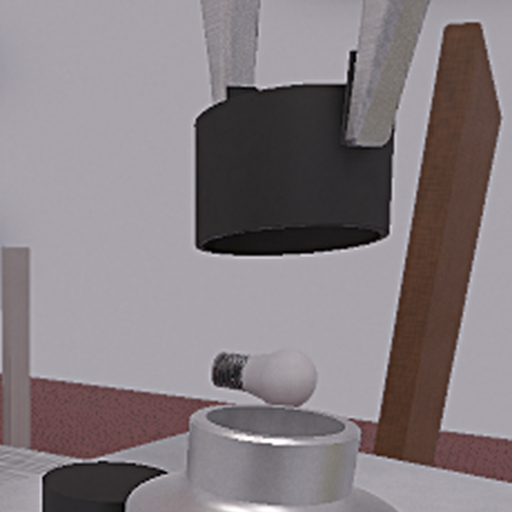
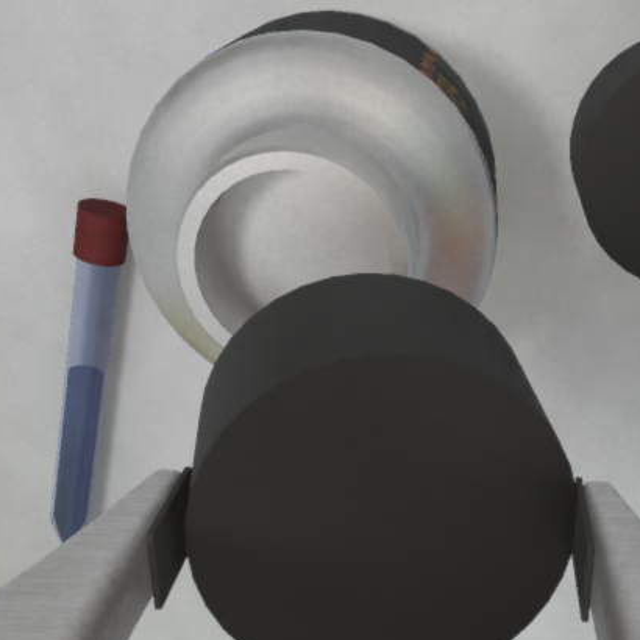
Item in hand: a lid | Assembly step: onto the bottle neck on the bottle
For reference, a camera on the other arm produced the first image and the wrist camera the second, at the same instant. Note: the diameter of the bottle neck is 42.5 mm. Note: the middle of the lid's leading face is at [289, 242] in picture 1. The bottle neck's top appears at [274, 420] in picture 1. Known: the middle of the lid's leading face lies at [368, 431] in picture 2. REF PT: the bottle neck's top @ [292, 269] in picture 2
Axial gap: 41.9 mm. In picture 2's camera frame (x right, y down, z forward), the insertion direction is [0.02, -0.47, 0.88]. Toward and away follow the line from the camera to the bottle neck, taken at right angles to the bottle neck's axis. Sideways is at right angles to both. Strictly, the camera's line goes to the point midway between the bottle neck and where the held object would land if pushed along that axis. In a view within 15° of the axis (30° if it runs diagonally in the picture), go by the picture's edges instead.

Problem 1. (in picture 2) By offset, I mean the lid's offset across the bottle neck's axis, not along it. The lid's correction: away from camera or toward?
Toward the camera.
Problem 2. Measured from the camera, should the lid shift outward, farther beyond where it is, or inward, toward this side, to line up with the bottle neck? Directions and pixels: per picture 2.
Inward
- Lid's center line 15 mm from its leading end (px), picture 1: [290, 179]
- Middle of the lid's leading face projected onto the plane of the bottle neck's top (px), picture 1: [271, 404]
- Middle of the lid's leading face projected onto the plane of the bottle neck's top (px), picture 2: [390, 329]
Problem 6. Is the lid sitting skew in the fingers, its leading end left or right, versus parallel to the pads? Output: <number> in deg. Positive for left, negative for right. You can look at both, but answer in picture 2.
9.9
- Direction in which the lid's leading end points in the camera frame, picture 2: [-0.15, -0.48, 0.87]
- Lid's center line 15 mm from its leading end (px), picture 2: [377, 481]
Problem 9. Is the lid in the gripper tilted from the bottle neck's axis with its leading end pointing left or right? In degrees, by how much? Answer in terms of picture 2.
9.4° left
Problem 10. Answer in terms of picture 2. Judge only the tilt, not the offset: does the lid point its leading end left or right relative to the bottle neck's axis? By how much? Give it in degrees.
9.4° left
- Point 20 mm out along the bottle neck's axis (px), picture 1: [283, 339]
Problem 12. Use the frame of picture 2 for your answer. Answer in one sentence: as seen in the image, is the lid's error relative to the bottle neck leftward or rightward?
Its error is rightward.
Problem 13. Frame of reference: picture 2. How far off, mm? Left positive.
-19.9 mm
